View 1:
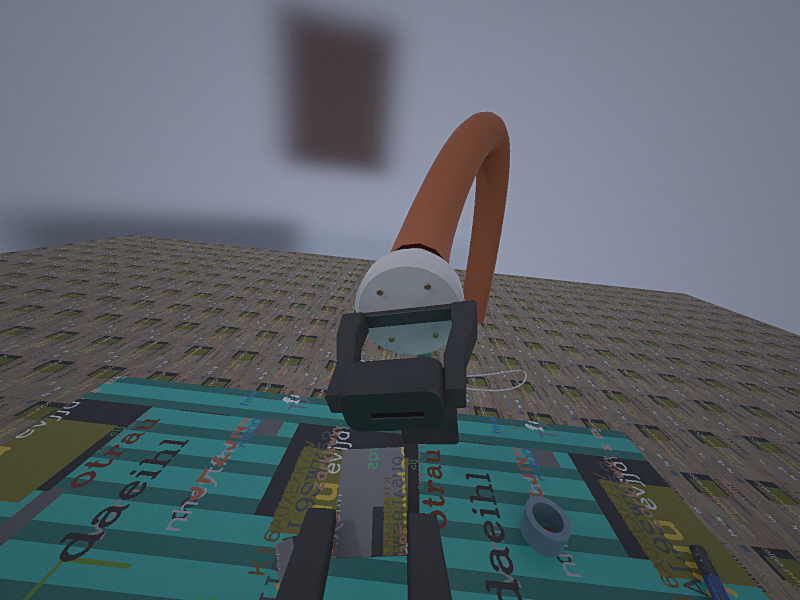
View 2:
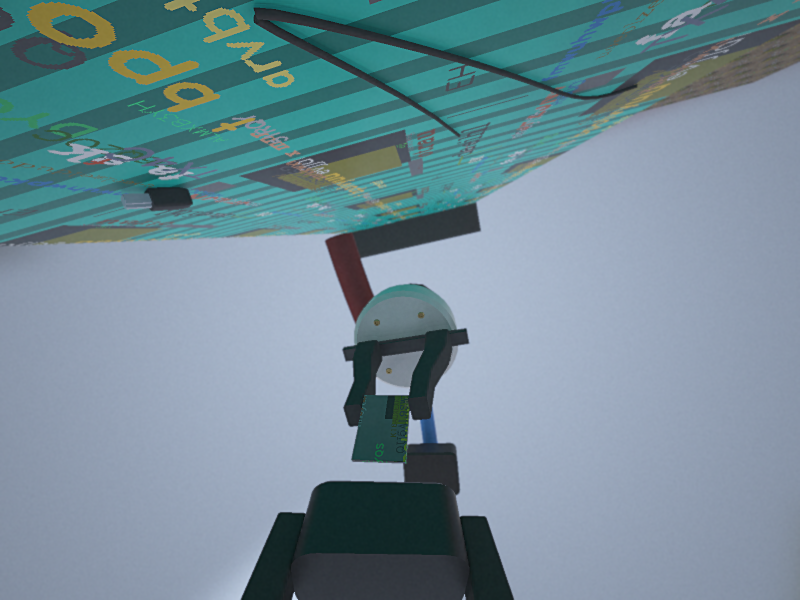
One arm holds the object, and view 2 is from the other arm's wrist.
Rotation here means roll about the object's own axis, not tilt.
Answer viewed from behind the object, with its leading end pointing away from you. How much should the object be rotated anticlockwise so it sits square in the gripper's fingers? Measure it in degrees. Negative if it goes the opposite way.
-7
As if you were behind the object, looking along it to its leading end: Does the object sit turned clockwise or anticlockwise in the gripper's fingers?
anticlockwise
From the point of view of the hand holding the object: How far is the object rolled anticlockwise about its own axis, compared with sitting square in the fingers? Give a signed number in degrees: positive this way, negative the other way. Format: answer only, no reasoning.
7
